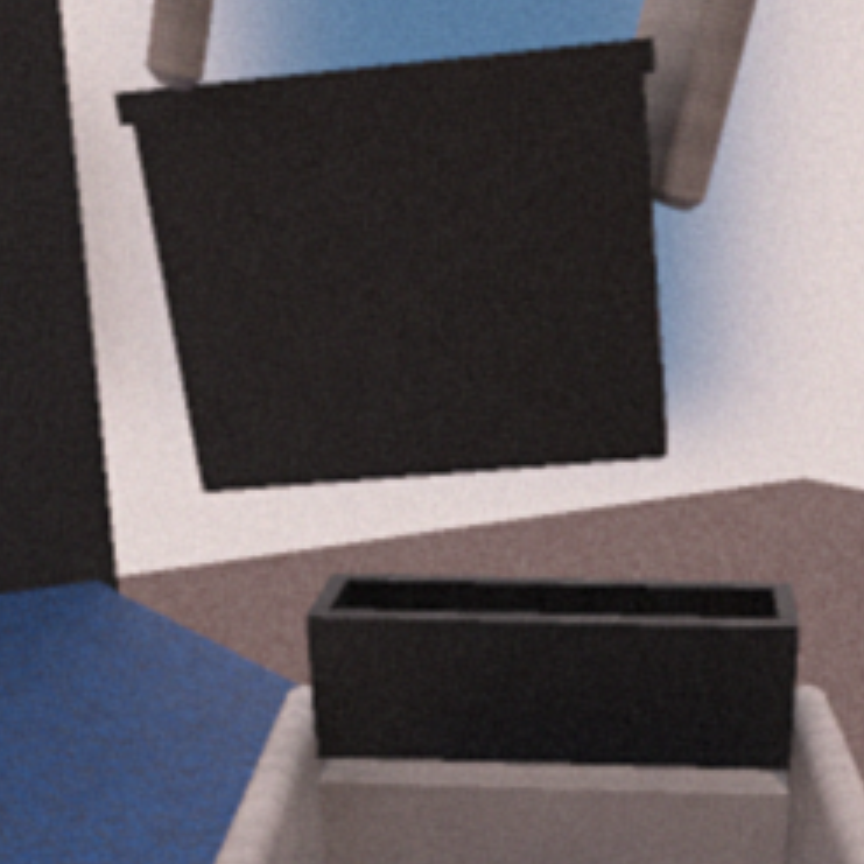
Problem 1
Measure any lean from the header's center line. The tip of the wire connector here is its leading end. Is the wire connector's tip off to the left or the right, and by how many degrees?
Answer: The right, 5.2°
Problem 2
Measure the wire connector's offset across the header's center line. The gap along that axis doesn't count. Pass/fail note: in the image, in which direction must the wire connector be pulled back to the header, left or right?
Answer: Right
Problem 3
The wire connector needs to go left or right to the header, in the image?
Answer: Right
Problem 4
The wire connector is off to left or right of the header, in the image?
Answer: Left
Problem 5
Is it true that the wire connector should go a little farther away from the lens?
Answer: Yes
